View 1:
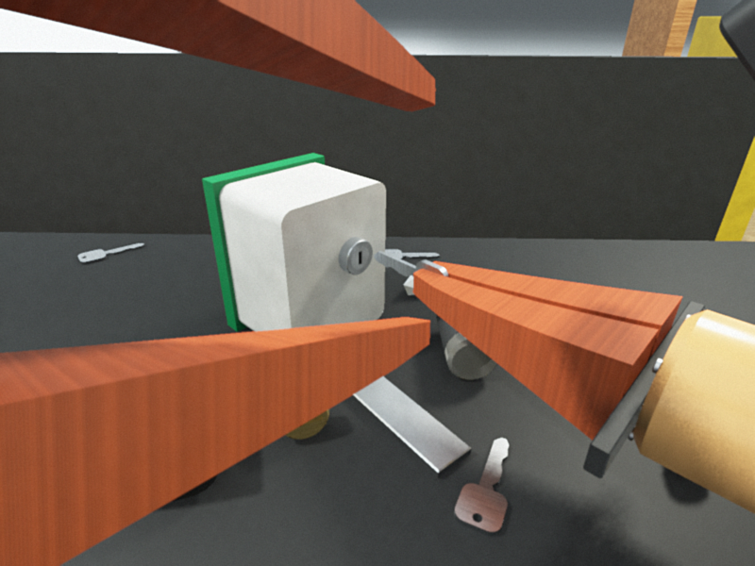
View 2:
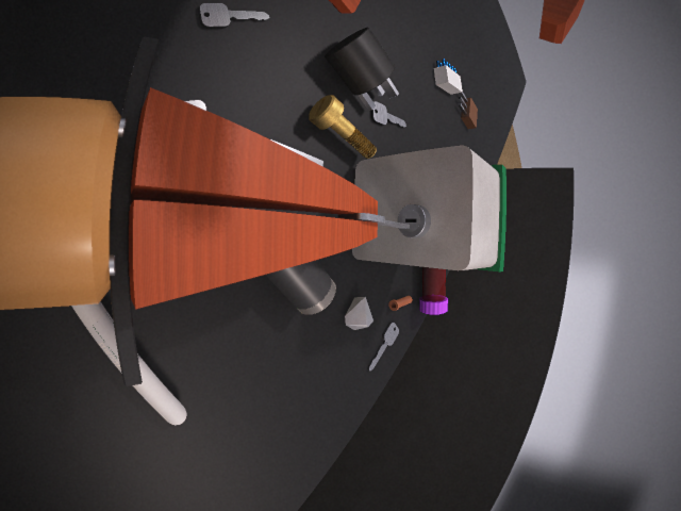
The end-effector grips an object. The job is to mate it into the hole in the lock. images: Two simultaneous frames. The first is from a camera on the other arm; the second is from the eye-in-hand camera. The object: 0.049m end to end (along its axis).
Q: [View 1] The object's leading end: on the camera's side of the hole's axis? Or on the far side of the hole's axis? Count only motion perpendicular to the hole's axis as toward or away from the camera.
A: Far side

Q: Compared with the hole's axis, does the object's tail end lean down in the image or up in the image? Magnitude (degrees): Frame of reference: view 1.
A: Down, 1 deg
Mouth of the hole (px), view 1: [360, 257]
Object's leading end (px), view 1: [375, 255]
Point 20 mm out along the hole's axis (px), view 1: [386, 269]
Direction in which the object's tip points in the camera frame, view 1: [-0.70, -0.35, 0.62]
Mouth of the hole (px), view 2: [410, 220]
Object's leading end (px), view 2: [407, 226]
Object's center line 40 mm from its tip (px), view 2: [361, 219]
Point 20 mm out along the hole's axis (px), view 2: [391, 217]
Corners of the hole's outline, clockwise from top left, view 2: [405, 218], [416, 218], [416, 222], [405, 222]
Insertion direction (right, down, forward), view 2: [0.71, -0.02, 0.70]
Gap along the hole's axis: 7.7 mm
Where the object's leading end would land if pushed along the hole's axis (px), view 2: [414, 227]
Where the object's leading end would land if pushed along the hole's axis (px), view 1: [365, 251]

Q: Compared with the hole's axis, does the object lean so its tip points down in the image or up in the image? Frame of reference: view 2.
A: Down

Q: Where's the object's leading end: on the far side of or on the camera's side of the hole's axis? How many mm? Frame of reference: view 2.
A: Camera's side, 3.0 mm

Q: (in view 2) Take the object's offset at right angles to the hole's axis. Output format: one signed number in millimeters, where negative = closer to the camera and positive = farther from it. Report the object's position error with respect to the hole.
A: -3.0
